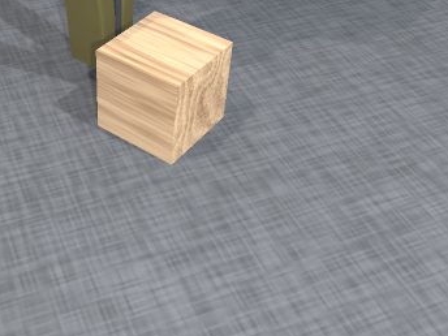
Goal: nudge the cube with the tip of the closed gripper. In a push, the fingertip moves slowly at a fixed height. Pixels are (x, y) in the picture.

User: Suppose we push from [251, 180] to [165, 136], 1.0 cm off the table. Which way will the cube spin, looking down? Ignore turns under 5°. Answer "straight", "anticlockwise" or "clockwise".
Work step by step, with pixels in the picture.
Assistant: In the picture, it goes mostly left.
The center of mass is at [163, 85]. Projected to the push's height, it's at [162, 103].
The push's line passes below the center of mass.
Pushing left, below the center of mass, turns it clockwise.
Answer: clockwise
